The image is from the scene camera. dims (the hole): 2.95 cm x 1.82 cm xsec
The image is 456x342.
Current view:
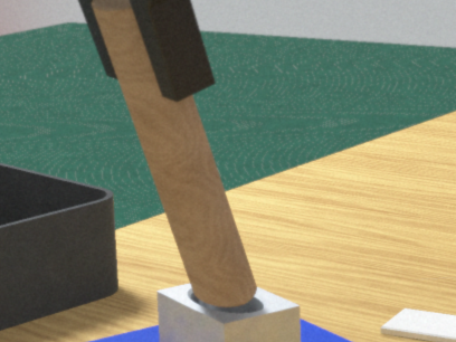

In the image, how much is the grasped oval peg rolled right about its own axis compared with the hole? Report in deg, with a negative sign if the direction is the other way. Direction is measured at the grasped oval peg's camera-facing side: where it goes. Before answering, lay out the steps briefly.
Across its tip, its midline runs from (203, 301) to (246, 278)
Matched to the hole, that would run from (204, 301) to (244, 277)
So it's rolled about 5° left
Answer: -5
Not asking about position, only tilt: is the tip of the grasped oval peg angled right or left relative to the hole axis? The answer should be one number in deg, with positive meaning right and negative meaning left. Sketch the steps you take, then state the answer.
Tip at (224, 289)
50 mm back along its center line: (173, 141)
If it were straight, that would be at (217, 126)
The difference has a component of 44.3 px left
At about 3.45 px/mm, that's 44.3 / 3.45 = 12.8 mm
Its top leans asin(12.8 / 50) = 15° that way, so its tip points right
Answer: 15
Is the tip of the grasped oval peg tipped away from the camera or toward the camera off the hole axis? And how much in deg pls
Away, 9 degrees
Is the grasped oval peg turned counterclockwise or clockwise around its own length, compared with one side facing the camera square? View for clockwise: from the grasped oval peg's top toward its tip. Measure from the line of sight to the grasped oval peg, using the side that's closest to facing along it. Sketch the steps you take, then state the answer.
Across its tip, its midline runs from (203, 301) to (246, 278)
Square to the camera, that would run from (200, 297) to (249, 281)
So it's rolled about 21° counterclockwise
Answer: Counterclockwise
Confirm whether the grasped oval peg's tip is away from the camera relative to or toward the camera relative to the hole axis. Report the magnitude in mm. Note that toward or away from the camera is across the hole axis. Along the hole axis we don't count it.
Toward, 5.9 mm
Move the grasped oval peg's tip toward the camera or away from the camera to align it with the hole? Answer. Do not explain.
Away
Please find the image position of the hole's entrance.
(226, 298)
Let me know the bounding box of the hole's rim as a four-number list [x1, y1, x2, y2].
[190, 284, 263, 312]
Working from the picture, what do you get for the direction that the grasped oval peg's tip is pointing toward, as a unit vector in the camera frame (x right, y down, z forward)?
[0.33, 0.89, 0.31]
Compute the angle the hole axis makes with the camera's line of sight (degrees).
71 degrees
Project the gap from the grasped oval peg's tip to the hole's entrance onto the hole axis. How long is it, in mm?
4.6 mm
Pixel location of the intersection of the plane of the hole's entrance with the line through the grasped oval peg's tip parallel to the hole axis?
(225, 304)
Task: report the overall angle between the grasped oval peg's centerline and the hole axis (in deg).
18 degrees
